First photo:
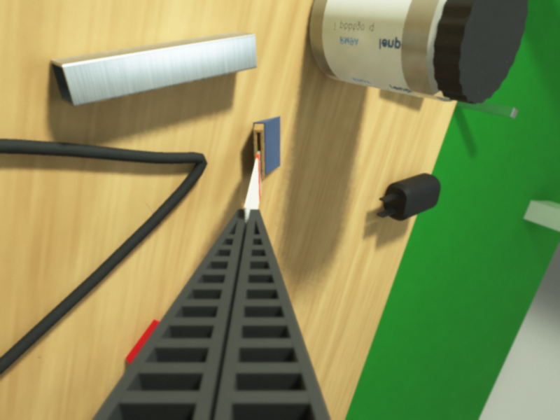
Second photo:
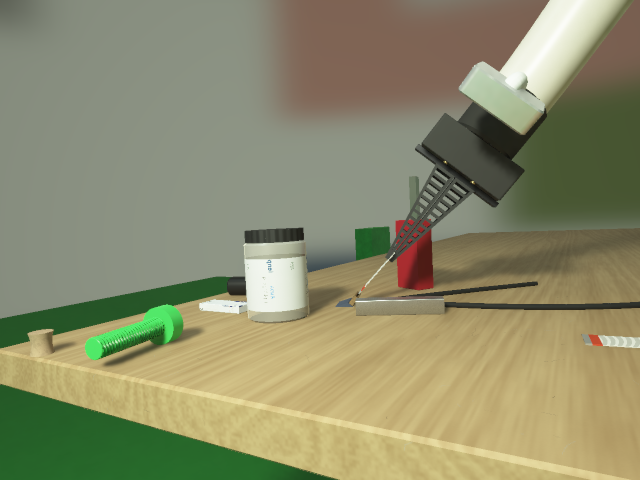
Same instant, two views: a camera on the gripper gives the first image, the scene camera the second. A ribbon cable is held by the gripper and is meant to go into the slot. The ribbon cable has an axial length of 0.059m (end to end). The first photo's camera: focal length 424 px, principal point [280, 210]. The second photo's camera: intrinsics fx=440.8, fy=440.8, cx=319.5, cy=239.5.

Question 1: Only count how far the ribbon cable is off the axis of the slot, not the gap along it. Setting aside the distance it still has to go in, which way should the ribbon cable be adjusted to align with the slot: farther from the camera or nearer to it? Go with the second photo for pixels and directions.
Nearer

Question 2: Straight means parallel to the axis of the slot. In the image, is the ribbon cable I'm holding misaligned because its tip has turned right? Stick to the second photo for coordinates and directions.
No

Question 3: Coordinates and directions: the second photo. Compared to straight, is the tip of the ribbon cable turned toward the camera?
Yes
